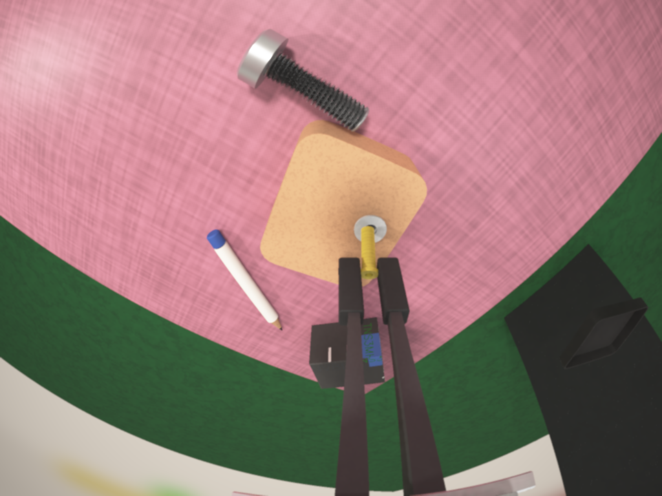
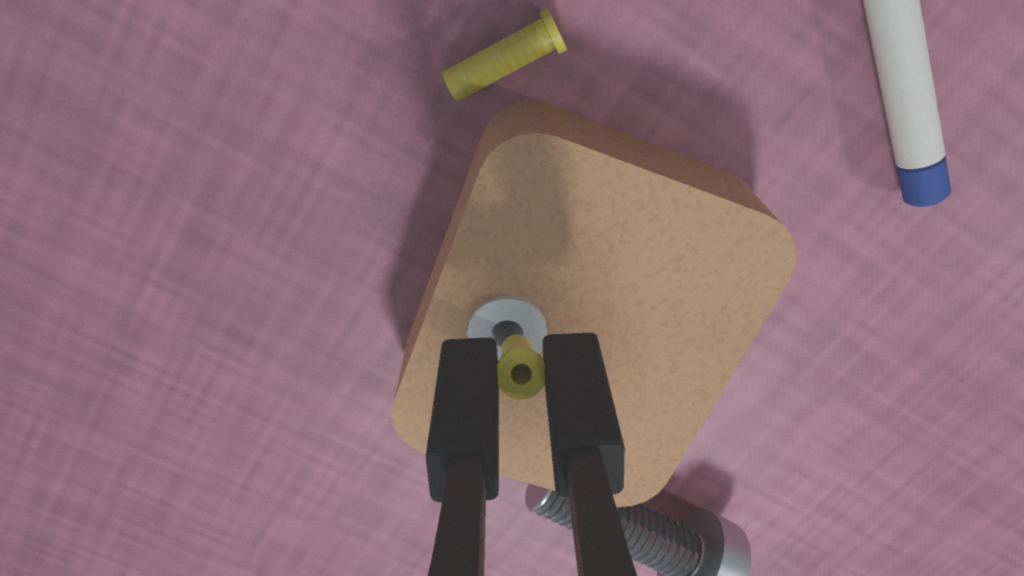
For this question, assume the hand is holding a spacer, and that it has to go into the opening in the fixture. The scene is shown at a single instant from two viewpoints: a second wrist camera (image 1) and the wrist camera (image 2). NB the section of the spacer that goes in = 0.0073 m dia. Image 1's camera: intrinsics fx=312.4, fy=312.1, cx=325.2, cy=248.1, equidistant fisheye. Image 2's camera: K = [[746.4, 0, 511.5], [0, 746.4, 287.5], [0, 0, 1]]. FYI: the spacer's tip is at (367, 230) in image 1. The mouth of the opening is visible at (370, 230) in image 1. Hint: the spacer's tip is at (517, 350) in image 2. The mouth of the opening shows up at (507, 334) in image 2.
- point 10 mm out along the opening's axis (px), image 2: (507, 357)
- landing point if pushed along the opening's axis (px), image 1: (367, 226)
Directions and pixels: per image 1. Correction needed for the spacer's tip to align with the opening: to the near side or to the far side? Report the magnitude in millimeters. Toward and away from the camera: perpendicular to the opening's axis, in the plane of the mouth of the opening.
2.7 mm to the far side
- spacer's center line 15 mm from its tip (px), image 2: (519, 362)
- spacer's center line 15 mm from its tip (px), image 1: (368, 253)
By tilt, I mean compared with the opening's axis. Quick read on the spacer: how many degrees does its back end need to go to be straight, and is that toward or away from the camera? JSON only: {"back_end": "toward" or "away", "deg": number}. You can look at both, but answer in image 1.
{"back_end": "toward", "deg": 21}
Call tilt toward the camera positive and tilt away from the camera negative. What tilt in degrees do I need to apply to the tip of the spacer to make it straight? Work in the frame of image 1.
-21°
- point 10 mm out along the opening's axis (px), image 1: (372, 240)
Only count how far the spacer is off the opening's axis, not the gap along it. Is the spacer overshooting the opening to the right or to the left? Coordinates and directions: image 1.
left
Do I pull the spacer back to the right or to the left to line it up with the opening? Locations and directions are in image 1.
right
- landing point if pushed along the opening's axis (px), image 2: (516, 342)
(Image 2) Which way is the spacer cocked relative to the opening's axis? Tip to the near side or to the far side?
far side
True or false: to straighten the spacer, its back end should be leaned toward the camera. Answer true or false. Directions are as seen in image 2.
false
